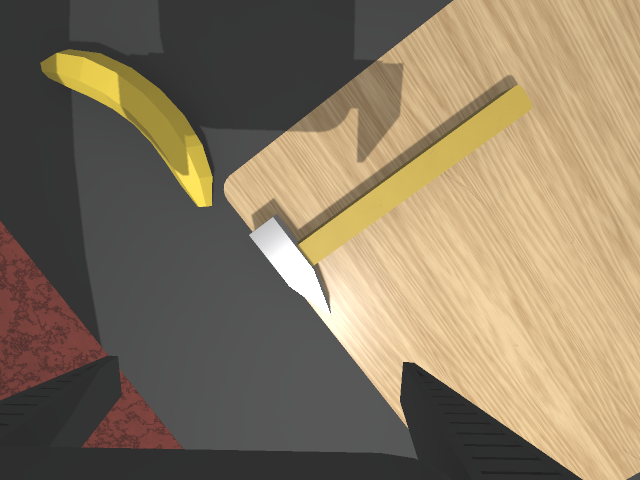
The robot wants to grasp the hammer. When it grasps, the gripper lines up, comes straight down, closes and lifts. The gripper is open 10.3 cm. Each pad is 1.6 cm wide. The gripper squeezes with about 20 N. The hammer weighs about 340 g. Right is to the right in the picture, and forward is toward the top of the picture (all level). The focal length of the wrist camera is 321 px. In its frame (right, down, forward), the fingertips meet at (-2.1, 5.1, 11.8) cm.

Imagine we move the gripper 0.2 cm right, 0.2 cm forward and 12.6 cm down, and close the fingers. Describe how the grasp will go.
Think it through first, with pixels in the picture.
Open fingertips: (224, 271) and (361, 275)
Their height above the table: 3.0 cm
Way in: clear.
Between the pads: nothing. They close 0.7 cm short of it.
Answer: The fingers miss it, and close on air.

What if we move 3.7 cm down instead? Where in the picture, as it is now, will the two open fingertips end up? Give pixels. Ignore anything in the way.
(167, 328) and (381, 333)

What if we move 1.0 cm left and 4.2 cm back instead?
(106, 473) and (370, 478)
